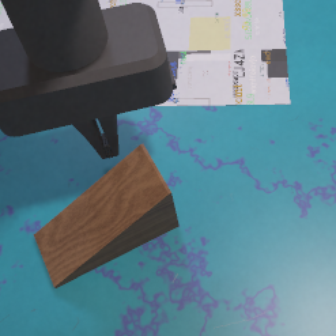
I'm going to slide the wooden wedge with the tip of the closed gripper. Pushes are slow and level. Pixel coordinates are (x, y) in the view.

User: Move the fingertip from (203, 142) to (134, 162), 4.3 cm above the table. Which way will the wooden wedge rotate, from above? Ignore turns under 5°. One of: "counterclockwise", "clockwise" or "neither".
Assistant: counterclockwise
